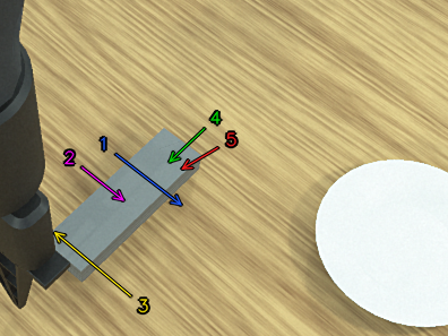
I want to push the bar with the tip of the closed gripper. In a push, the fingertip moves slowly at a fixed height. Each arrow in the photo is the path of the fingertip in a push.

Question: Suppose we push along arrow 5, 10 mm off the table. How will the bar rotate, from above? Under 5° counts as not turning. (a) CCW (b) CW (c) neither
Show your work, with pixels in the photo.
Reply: The push goes from (217, 147) to (182, 168).
In the photo, it goes mostly left.
The center of mass is at (124, 202).
The push's line passes through the center of mass.
Pushing left, through the center of mass, slides it with almost no turn.
Answer: c
